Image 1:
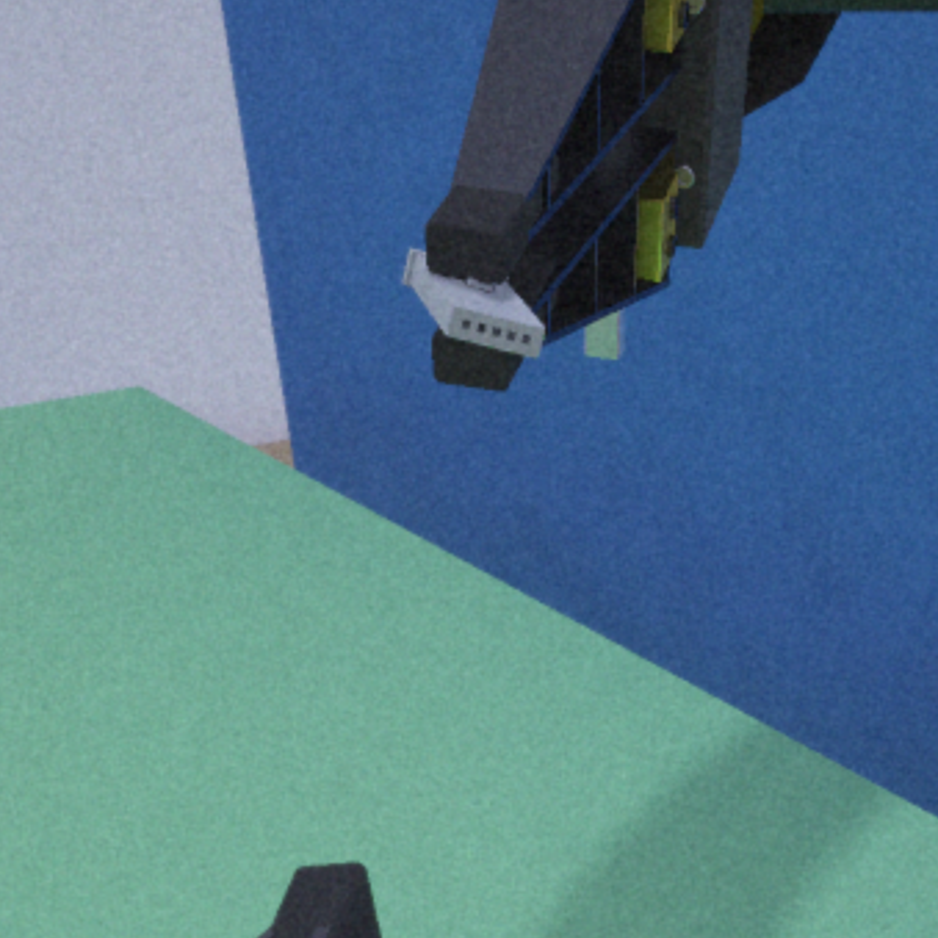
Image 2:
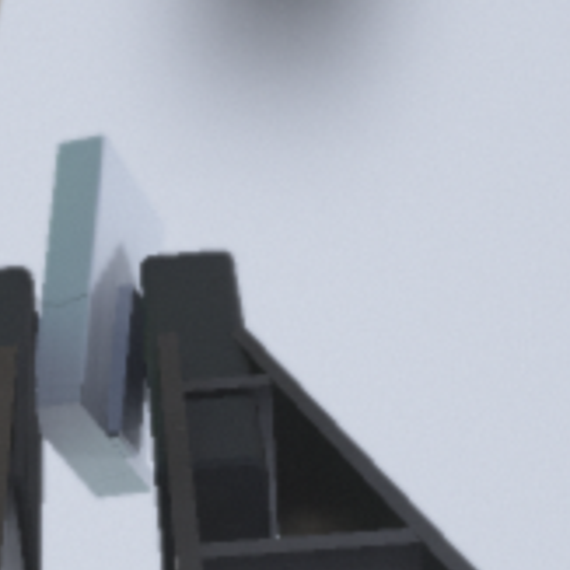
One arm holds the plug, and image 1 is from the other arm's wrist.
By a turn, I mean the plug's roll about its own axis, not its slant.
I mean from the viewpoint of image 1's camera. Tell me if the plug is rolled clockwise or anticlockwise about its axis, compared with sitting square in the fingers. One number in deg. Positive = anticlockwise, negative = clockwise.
-19

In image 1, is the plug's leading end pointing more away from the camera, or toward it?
toward

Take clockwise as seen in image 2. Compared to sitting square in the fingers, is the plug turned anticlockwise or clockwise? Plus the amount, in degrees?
19° anticlockwise

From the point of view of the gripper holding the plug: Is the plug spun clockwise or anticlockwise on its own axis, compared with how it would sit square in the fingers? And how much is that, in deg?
19° anticlockwise

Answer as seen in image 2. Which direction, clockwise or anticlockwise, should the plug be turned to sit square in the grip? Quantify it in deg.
19° clockwise
